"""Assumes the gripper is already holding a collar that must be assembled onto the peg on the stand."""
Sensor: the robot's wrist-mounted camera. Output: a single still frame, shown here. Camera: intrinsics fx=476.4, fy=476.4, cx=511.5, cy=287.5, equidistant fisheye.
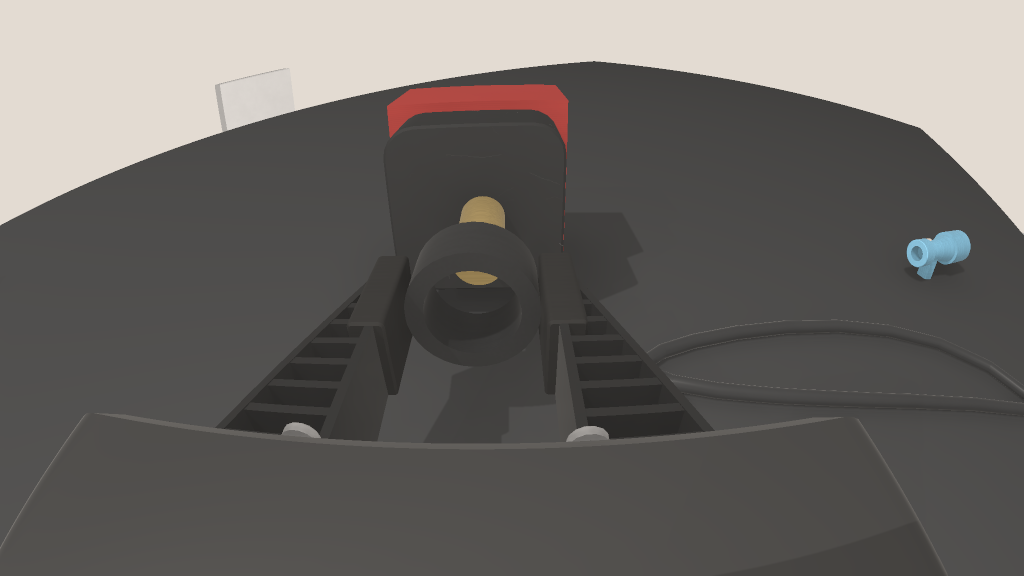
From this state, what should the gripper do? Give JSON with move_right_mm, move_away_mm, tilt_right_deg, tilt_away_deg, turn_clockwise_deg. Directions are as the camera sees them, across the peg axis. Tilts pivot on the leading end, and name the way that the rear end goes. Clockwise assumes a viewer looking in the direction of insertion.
{"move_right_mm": 0.2, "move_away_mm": -2.8, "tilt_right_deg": 0, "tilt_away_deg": 0, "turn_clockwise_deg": 0}
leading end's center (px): [475, 277]
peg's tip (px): [478, 262]
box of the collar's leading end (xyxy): [415, 221, 536, 326]
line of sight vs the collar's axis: 30.3°
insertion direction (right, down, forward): [-0.01, -0.52, 0.85]
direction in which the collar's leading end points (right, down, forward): [-0.01, -0.52, 0.85]
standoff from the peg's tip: 2.8 mm
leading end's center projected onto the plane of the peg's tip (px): [476, 271]
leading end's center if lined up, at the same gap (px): [477, 267]
